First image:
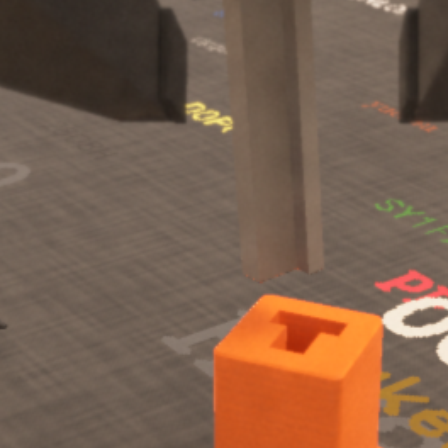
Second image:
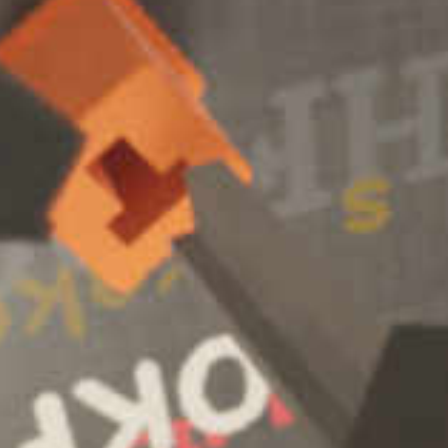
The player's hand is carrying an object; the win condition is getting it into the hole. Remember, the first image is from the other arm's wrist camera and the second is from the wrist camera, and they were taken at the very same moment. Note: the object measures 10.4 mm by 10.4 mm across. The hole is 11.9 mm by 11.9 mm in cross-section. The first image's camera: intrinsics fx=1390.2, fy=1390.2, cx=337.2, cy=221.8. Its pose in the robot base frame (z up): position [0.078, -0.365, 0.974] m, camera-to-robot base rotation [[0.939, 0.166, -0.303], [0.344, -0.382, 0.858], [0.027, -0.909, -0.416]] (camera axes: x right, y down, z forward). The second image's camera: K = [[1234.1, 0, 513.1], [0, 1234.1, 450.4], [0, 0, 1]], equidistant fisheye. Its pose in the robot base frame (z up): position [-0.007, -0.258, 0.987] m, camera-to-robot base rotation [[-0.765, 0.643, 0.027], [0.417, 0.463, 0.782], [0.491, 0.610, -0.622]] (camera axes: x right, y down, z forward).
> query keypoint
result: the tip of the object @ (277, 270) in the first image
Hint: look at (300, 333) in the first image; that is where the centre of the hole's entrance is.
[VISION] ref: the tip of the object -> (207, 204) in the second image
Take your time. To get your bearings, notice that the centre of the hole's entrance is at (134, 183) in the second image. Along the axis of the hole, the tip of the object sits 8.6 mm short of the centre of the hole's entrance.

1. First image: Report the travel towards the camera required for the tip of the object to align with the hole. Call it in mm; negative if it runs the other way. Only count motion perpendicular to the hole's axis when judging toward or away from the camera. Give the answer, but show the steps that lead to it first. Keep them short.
The first image: tip at (277, 270), hole at (300, 333)
The second image: tip at (207, 204), hole at (134, 183)
Let g be the gap along the axis, d the offset away from the first image's camera, and s the offset to the right in the first image
s ≈ -3.7 mm
In the first image it looks 9.8 mm out along the axis: 0.87 g + 0.49 d = 9.8
In the second image it looks 5.7 mm across the axis (right is positive): 0.57 d - 0.82 s = 5.7
Solving: g = 8.6 mm, d = 4.7 mm
Final answer: 4.7
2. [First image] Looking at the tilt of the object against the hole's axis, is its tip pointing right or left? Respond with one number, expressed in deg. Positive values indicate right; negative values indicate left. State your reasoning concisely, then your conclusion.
Tip at (277, 270)
30 mm back along its center line: (266, 87)
If it were straight, that would be at (279, 88)
The difference has a component of 13.5 px left
At about 6.76 px/mm, that's 13.5 / 6.76 = 2.0 mm
Its rear end leans asin(2.0 / 30) = 4° that way, so its tip points right
Final answer: 4
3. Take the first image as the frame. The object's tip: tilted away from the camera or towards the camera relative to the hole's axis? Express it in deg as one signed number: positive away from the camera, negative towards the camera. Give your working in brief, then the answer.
Tip at (277, 270)
30 mm back along its center line: (266, 87)
If it were straight, that would be at (279, 88)
The difference has a component of 2.0 px away from the camera
At about 2.22 px/mm, that's 2.0 / 2.22 = 0.9 mm
Its rear end leans asin(0.9 / 30) = 2° that way, so its tip points towards the camera
Final answer: -2
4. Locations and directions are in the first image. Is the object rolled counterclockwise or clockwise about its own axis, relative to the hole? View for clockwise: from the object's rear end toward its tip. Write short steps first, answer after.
Across its tip, its midline runs from (251, 280) to (303, 260)
Matched to the hole, that would run from (264, 284) to (289, 257)
So it's rolled about 30° clockwise
Final answer: Clockwise
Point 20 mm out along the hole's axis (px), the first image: (302, 216)
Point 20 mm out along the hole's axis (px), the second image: (186, 273)
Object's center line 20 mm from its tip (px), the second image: (284, 291)
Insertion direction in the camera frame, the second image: [-0.49, -0.61, 0.62]
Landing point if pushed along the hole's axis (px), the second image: (184, 169)
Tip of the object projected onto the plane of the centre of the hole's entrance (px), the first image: (277, 318)
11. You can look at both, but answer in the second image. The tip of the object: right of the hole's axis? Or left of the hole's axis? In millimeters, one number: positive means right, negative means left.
5.6
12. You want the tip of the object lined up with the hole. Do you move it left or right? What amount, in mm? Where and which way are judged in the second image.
5.6 mm left
